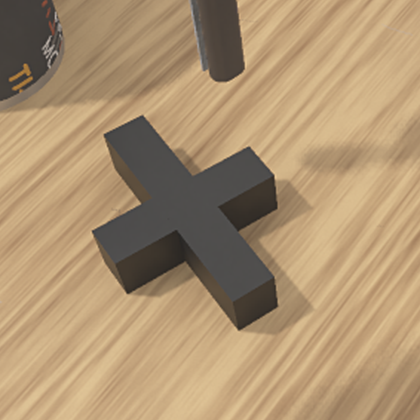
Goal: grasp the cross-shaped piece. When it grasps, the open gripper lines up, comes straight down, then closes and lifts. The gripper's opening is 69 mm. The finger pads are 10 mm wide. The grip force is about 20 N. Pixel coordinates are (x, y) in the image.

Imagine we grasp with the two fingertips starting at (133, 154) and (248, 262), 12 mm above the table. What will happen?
A finger hits the cross-shaped piece on the way in.
